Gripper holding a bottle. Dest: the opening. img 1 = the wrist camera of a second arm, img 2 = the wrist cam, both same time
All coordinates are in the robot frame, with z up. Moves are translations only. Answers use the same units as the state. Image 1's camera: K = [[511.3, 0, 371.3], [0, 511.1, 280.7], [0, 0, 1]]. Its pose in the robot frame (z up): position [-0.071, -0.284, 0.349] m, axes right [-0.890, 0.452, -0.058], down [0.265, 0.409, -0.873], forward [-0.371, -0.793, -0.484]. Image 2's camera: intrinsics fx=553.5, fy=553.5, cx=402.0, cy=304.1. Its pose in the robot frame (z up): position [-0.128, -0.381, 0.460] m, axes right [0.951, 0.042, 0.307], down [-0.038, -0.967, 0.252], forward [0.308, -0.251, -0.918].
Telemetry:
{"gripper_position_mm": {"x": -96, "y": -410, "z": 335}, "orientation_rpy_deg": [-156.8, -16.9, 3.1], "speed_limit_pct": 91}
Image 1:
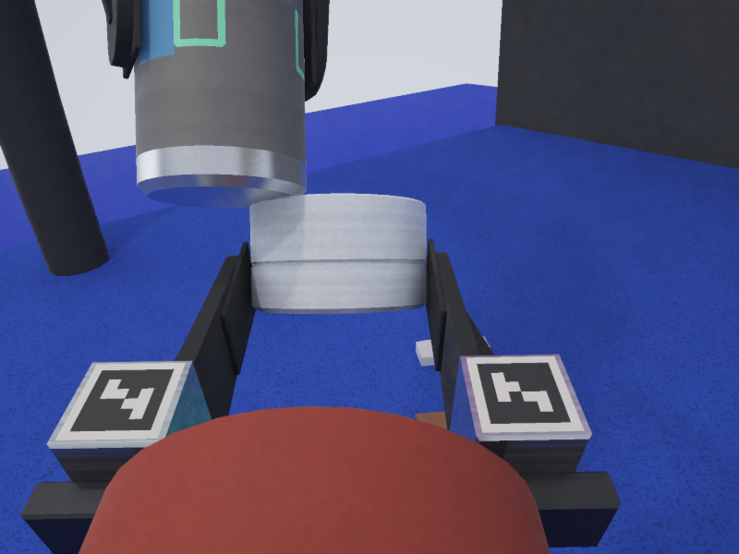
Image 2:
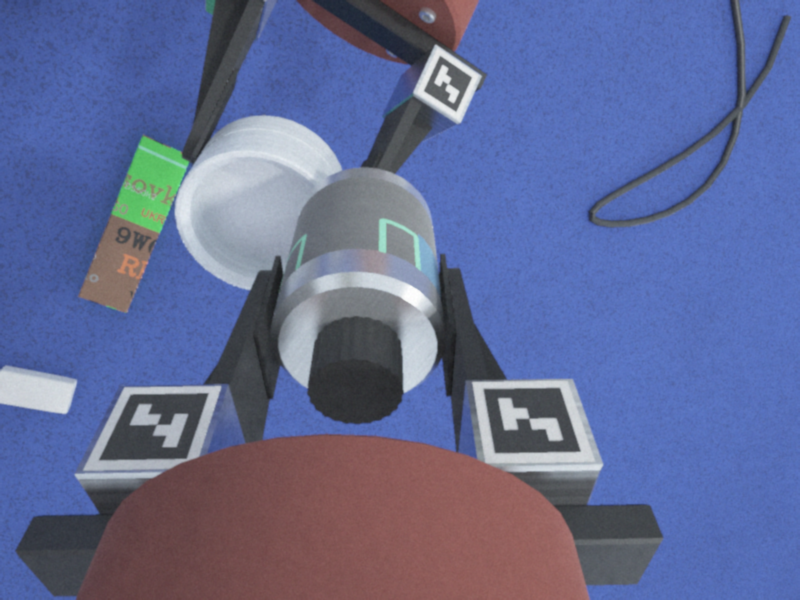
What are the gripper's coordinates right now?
{"x": -96, "y": -410, "z": 335}
